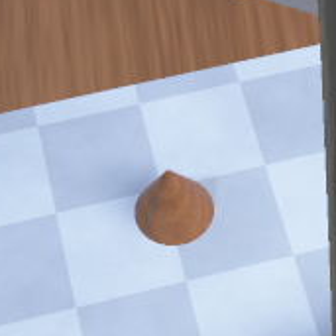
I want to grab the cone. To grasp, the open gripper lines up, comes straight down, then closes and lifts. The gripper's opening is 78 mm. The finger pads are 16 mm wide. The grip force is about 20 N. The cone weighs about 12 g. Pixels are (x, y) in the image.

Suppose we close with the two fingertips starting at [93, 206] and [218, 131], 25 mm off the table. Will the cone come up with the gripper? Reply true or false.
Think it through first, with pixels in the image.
Way in: clear.
The fingers overlap it by 6 mm from their tips.
They meet a corner or a slope.
That's too steep for friction to hold.
Answer: false
